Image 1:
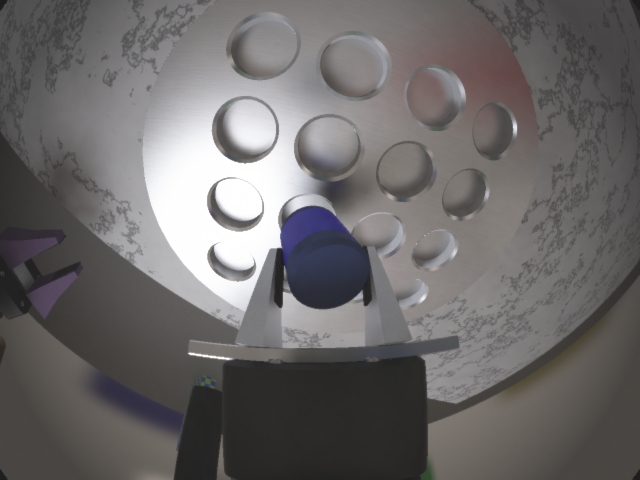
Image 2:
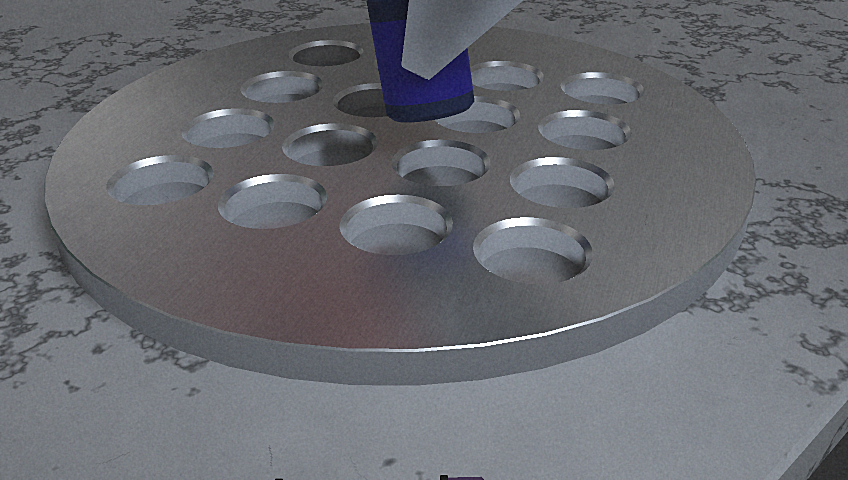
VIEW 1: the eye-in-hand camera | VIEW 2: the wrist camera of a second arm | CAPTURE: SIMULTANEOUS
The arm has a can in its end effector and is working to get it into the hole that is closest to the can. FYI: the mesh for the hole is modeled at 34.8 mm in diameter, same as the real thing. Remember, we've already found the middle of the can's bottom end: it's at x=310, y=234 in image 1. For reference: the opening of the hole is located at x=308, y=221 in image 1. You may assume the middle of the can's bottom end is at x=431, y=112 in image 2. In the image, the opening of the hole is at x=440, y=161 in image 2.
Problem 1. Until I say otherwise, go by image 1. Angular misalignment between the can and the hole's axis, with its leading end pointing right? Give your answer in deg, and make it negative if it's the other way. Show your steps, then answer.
Leading end at x=310, y=234
30 mm back along its center line: x=323, y=260
If it were straight, that would be at x=308, y=270
The difference has a component of 13.5 px right
At about 2.25 px/mm, that's 13.5 / 2.25 = 6.0 mm
Its back end leans asin(6.0 / 30) = 12° that way, so its leading end points left
So: -12

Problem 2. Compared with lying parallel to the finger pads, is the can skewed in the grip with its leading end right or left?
Left

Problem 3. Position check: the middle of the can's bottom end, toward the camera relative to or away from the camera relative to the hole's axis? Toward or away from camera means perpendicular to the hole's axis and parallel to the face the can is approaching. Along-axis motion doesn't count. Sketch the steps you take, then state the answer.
Image 1: leading end at x=310, y=234, hole at x=308, y=221
Image 2: leading end at x=431, y=112, hole at x=440, y=161
Let g be the gap along the axis, d the offset away from image 1's camera, and s the offset to the right in image 1
s ≈ 1.5 mm
In image 1 it looks 6.6 mm out along the axis: 0.51 g + 0.86 d - 0.01 s = 6.6
In image 2 it looks 18.5 mm out along the axis: 0.89 g - 0.06 d + 0.46 s = 18.5
Solving: g = 19.7 mm, d = -4.0 mm
So: Toward

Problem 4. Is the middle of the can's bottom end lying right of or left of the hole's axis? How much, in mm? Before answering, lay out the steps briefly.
Leading end at x=310, y=234, hole at x=308, y=221
Gap along the axis ≈ 19.8 mm
Pushed straight in, it lands at x=311, y=216
Its miss has a component of 2.4 px right
Scale that way ≈ 1.61 px/mm
Offset = 2.4 / 1.61 = 1.5 mm
So: Right, 1.5 mm

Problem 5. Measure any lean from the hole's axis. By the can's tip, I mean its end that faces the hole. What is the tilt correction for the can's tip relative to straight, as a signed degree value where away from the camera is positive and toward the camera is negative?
-11°

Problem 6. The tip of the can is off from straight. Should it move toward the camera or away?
toward
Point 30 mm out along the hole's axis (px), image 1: x=306, y=251
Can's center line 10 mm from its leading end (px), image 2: x=427, y=86
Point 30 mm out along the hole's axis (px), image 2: x=441, y=89
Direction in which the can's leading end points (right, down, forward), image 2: [0.16, 0.92, 0.35]
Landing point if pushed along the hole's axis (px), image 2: x=431, y=159

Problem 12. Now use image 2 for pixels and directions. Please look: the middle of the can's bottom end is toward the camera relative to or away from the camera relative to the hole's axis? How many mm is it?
Away, 2.1 mm
